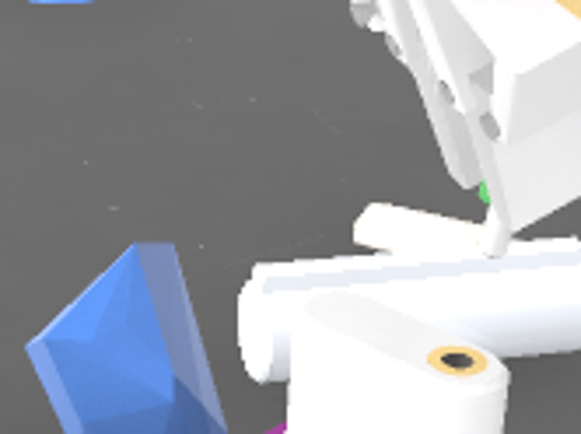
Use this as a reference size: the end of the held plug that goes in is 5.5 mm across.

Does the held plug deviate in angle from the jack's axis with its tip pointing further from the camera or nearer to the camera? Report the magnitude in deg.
Unclear from this view: probably between 21° nearer and 12° further. I'd look again from closer, or from another side.
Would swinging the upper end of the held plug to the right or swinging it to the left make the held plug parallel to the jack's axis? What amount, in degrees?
Hard to tell from this view: somewhere between 25° left and 5° right. I'd look again from closer, or from another side.
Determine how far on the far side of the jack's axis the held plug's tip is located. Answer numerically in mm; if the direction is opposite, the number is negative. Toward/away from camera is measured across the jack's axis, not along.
2
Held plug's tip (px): [491, 254]
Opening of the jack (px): [457, 360]
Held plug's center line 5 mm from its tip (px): [498, 230]
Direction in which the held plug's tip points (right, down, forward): [-0.23, 0.85, 0.48]
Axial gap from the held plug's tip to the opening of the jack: 22 mm
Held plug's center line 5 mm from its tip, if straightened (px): [494, 230]
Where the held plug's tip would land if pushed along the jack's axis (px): [478, 358]
